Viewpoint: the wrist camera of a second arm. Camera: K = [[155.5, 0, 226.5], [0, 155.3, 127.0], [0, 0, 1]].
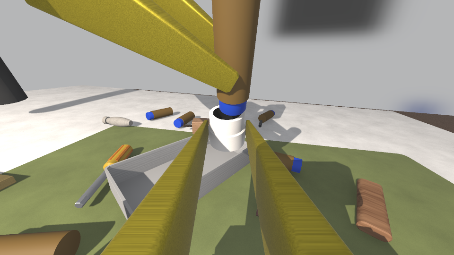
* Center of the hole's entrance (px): (227, 112)
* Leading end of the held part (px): (232, 107)
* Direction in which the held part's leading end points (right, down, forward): [0.00, 0.71, 0.71]
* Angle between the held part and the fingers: 64°
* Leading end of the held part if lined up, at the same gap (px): (227, 105)
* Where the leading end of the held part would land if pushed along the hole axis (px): (232, 114)
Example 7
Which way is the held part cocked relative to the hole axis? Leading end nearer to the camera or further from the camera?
Further
